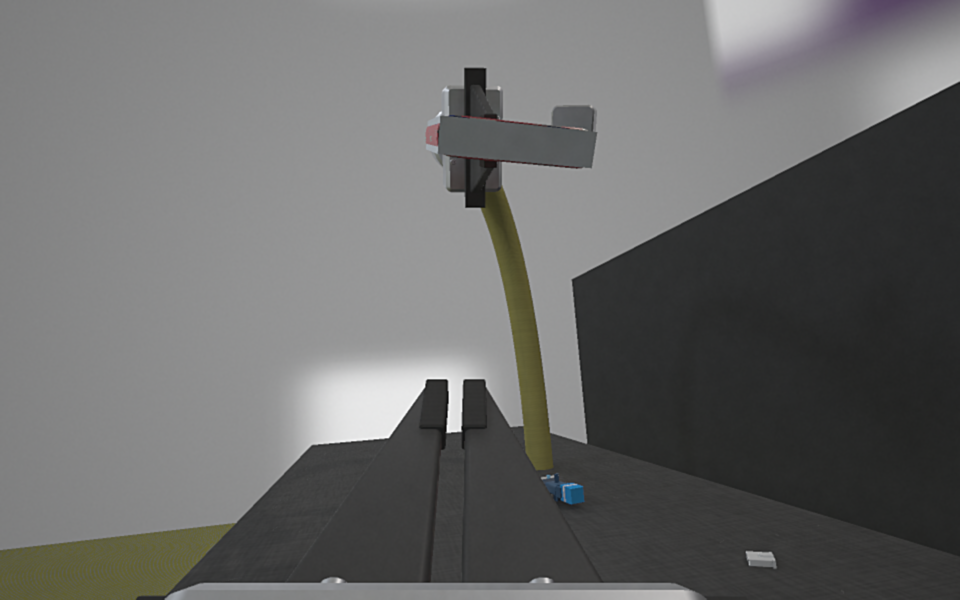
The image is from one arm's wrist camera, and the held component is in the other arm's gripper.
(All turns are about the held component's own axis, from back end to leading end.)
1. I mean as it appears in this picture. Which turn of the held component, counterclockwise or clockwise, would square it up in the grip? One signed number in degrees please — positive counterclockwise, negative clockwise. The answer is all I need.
5
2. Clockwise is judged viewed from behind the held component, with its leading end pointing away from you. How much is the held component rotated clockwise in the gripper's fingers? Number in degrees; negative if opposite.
-5
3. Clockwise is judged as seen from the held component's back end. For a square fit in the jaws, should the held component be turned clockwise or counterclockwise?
Clockwise
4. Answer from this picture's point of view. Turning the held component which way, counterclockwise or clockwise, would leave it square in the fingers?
Counterclockwise
